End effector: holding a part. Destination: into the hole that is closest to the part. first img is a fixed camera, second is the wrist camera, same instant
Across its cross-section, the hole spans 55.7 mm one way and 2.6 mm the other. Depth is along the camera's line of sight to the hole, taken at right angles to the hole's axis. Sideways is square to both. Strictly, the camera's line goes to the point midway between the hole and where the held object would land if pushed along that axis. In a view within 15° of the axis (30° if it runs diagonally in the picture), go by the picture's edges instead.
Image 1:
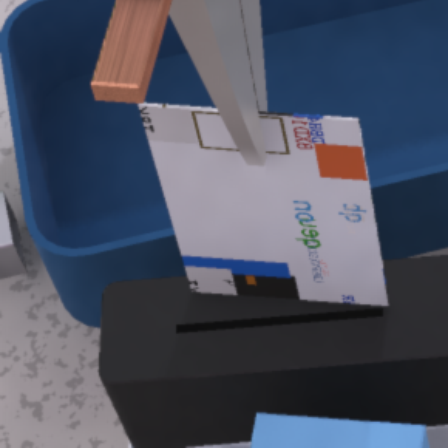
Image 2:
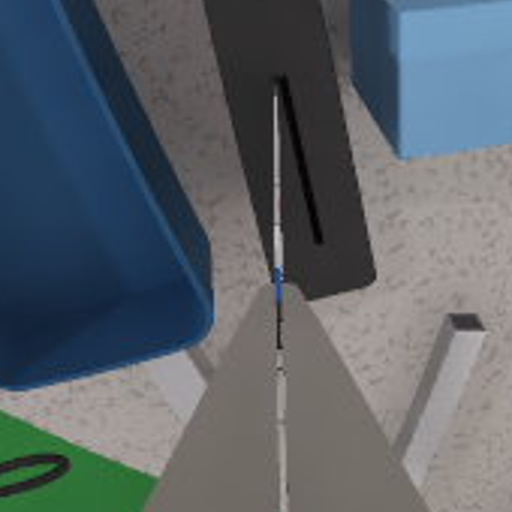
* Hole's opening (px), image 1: [280, 320]
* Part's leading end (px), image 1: [290, 297]
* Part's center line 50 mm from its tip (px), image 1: [267, 194]
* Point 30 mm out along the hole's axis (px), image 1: [265, 270]
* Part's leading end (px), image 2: [277, 161]
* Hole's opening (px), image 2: [301, 164]
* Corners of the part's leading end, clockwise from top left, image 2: [273, 77], [276, 77], [280, 237], [277, 238]
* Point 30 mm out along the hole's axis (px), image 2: [317, 212]
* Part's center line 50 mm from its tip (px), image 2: [278, 251]
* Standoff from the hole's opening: 0.4 mm
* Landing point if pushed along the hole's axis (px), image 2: [277, 161]
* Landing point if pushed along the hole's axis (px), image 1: [290, 298]
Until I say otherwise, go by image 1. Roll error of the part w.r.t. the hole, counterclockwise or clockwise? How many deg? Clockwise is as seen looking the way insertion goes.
Clockwise, 10°
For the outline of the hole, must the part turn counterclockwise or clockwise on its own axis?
Counterclockwise
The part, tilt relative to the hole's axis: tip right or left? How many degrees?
Left, 2°
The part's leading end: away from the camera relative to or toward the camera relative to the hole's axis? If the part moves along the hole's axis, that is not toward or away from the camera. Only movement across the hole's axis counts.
Away
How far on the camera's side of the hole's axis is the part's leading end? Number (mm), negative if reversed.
-5.6
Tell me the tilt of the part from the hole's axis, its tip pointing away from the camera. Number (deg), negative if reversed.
-5
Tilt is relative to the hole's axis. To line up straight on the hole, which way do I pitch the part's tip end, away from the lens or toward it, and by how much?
Away from the lens, 5°
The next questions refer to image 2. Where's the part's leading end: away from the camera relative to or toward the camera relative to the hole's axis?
Toward
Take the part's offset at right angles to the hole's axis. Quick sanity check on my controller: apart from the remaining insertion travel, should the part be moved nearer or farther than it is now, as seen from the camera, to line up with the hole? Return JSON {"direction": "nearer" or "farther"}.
{"direction": "farther"}
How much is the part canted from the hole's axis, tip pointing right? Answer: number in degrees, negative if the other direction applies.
5
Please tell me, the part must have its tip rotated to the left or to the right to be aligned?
To the left.
